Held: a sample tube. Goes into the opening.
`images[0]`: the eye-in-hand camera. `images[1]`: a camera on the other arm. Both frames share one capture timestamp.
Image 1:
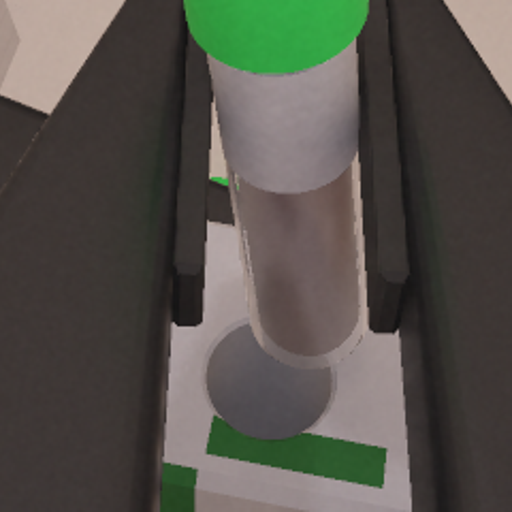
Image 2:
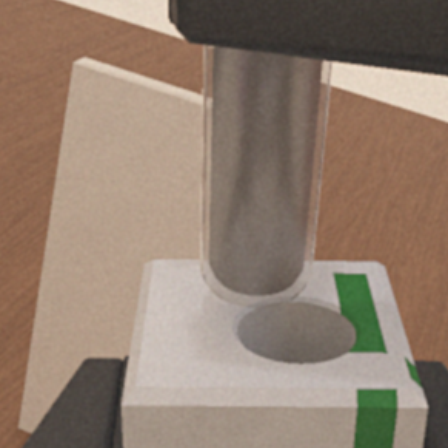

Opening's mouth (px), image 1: (269, 375)
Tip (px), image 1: (310, 319)
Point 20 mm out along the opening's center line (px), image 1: (282, 233)
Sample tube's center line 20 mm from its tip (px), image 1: (294, 169)
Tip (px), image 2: (255, 277)
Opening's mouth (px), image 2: (296, 328)
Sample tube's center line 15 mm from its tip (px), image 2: (264, 123)
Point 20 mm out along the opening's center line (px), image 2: (308, 107)
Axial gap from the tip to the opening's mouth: 3.5 mm
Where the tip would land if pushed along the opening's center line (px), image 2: (254, 312)
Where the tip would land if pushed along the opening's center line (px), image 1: (307, 342)
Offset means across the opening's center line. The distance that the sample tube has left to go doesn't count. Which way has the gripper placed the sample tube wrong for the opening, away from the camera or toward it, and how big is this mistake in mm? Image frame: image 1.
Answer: Away from the camera, 3.5 mm.
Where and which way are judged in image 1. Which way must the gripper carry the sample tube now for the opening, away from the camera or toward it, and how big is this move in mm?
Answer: Toward the camera, 3.5 mm.
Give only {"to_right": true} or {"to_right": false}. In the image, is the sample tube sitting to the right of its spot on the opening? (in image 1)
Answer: {"to_right": true}
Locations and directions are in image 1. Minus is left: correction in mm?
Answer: -2.8 mm
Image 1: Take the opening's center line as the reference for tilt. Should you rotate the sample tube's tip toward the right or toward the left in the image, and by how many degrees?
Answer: Toward the left, 7°
